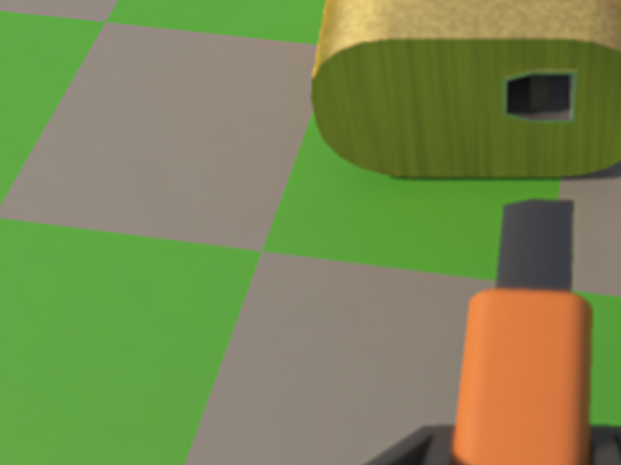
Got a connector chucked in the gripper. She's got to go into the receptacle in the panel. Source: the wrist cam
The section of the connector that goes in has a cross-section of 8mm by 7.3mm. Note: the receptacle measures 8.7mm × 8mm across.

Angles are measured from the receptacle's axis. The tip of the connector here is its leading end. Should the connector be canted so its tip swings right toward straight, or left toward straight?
Left
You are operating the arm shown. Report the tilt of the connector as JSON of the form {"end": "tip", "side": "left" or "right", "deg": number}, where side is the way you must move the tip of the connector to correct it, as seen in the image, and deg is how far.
{"end": "tip", "side": "left", "deg": 4}
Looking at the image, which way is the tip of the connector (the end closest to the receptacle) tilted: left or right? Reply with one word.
right
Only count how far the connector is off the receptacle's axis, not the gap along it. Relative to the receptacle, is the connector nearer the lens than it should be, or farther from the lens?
Nearer
